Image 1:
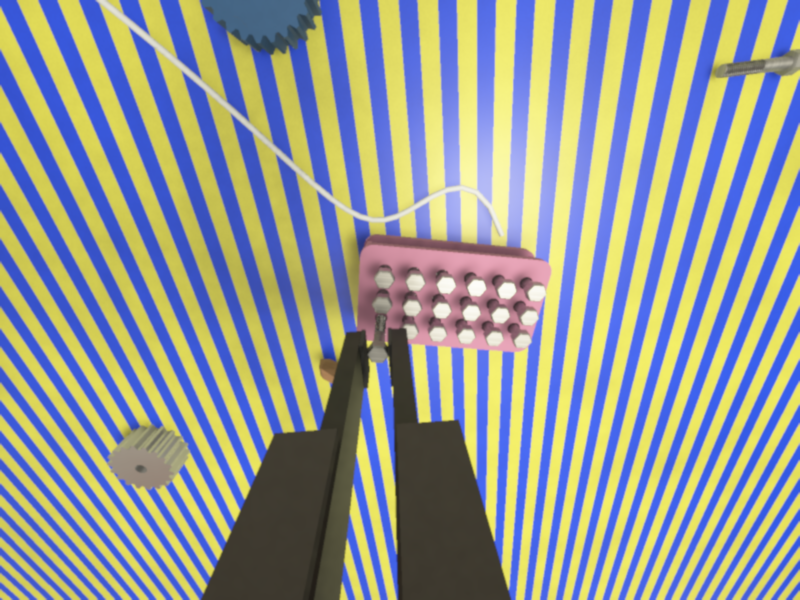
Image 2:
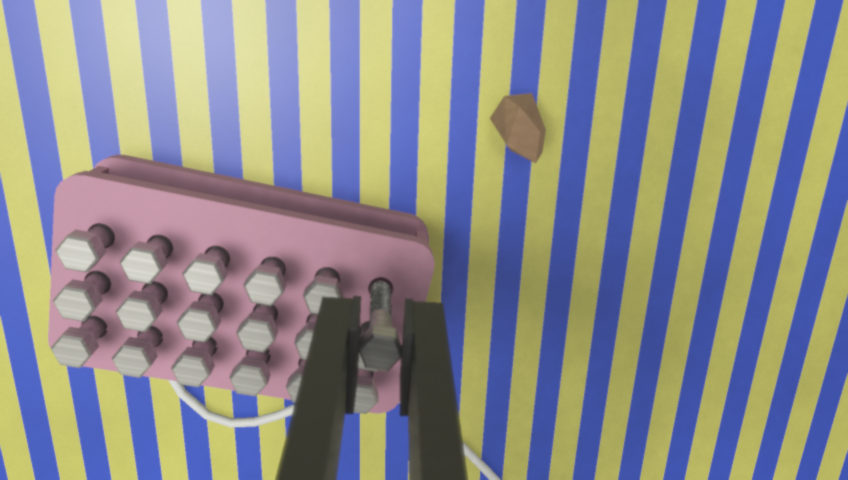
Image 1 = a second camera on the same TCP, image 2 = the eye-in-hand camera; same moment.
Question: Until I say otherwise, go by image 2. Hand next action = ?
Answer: It's lined up and straight, so guide it straight in.

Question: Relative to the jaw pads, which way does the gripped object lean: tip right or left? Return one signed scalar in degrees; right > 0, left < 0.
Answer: -1.4
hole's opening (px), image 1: [381, 317]
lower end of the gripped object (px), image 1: [381, 319]
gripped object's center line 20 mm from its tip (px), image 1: [379, 336]
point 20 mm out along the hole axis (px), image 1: [379, 334]
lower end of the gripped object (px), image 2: [380, 289]
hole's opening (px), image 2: [380, 288]
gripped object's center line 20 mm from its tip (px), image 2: [380, 321]
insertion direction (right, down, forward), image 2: [-0.06, -0.33, 0.94]
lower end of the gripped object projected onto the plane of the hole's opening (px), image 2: [380, 288]
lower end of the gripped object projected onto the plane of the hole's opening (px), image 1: [381, 317]
